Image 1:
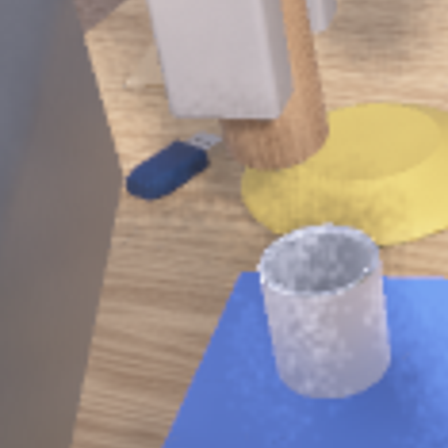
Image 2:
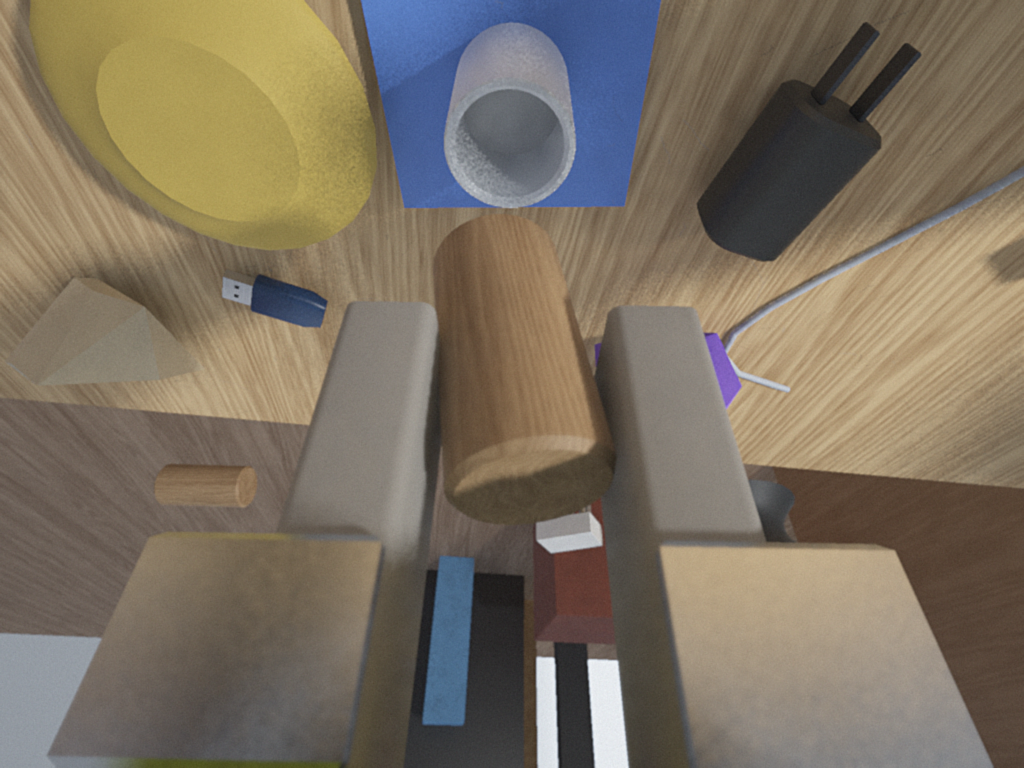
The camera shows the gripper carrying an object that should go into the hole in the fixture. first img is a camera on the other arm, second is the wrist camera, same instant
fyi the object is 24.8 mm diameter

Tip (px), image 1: x=278, y=139
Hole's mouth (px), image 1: x=318, y=258
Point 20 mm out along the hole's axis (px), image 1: x=309, y=192
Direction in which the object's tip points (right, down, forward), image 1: [0.11, 0.76, 0.64]
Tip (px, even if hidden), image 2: x=495, y=265
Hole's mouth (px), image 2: x=509, y=150
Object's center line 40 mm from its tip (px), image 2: x=524, y=433
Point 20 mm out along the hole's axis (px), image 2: x=507, y=199
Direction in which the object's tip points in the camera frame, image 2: [-0.13, -0.78, 0.61]
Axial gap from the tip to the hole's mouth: 33.2 mm
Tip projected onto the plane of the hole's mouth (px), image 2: x=500, y=176
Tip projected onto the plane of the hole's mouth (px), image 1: x=296, y=252
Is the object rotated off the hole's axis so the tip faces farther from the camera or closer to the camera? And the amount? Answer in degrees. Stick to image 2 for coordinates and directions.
Farther, 0.7 degrees
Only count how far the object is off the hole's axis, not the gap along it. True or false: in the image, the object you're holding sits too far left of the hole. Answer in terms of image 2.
True
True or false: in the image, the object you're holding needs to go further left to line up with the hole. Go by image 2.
False
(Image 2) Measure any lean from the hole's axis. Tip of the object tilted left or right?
Left
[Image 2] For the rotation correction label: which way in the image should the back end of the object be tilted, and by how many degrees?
Left, 8.2°
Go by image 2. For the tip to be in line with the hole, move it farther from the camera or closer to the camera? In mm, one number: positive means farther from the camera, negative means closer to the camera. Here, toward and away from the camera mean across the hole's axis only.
-6.6
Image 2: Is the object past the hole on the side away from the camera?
Yes
